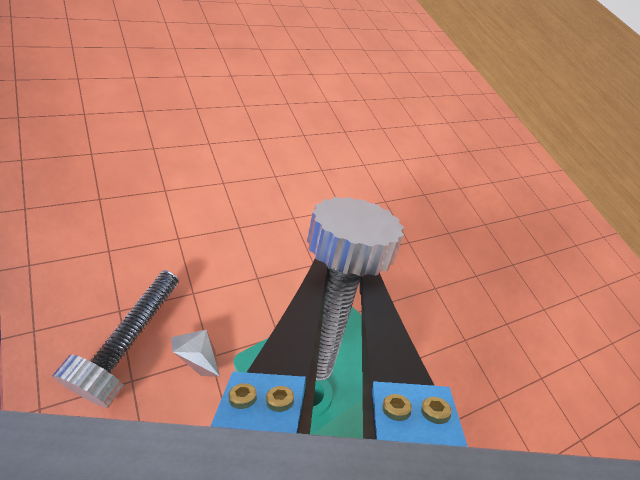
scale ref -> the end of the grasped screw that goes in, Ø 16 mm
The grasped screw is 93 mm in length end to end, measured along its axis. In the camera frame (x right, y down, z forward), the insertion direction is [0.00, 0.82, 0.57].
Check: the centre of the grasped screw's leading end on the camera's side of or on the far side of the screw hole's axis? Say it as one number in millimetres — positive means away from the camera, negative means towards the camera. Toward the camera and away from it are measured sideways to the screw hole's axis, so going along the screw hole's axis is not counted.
+3
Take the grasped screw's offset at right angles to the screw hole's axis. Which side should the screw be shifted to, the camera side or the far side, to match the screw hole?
The camera side, 3 mm.
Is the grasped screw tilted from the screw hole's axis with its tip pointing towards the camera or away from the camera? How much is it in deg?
Towards, 1 degree
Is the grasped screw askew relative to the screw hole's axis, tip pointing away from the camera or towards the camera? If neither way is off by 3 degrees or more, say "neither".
neither
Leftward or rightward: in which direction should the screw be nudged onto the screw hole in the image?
Leftward
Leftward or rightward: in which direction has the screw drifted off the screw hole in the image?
Rightward
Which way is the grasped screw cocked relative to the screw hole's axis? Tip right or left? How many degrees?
Left, 10 degrees
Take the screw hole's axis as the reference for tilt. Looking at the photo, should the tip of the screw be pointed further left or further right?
It should be pointed further right.
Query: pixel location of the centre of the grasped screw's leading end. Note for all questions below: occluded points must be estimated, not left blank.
(317, 368)
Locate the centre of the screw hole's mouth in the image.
(308, 393)
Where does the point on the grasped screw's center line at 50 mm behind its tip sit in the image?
(336, 298)
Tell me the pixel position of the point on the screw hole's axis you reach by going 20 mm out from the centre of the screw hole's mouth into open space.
(308, 369)
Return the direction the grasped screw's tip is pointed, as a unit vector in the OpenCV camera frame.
[-0.18, 0.83, 0.53]
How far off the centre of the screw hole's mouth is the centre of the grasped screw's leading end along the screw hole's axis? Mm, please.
16 mm
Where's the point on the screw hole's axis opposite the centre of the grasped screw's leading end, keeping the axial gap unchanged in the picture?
(308, 374)
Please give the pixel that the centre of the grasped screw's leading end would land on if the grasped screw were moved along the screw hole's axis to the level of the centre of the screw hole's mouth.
(317, 387)
